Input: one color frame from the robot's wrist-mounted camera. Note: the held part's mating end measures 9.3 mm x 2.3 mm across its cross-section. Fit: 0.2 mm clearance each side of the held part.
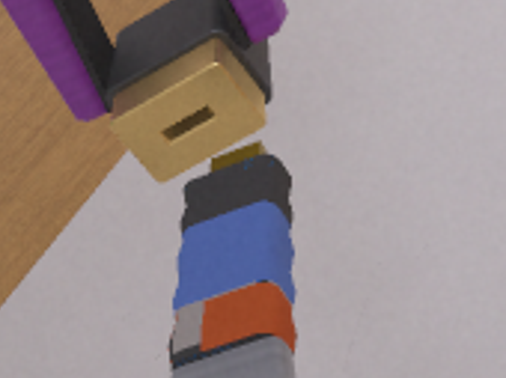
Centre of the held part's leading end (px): (238, 153)
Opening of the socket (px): (188, 125)
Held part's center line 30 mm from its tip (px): (233, 313)
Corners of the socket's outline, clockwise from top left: (161, 133), (206, 107), (214, 118), (170, 143)
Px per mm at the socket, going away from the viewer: 4.5
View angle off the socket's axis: 38°
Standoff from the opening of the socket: 13 mm
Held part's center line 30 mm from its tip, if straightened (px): (242, 299)
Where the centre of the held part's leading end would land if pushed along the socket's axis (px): (237, 102)

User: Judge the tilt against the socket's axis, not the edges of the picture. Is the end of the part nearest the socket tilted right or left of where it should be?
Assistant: right

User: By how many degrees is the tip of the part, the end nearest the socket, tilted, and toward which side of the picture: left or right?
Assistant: 2° to the right

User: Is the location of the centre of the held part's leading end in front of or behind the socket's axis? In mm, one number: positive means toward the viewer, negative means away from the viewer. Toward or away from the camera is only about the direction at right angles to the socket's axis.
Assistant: 5

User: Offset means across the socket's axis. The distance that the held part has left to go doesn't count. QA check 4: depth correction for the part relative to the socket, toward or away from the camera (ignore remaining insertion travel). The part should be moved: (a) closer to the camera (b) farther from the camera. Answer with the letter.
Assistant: b

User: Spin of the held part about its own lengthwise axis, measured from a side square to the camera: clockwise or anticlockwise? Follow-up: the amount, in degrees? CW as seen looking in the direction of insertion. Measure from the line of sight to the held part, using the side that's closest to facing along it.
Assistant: Anticlockwise, 28°

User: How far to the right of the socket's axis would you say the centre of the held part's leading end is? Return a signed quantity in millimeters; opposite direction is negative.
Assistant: 9

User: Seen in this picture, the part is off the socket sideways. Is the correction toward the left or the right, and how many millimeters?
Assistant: Toward the left, 9 mm

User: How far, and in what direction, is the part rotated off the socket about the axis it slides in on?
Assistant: 7 degrees clockwise

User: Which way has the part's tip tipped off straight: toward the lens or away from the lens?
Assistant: Toward the lens, by 5°.

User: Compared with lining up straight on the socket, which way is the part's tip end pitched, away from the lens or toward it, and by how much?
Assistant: Toward the lens, 5°
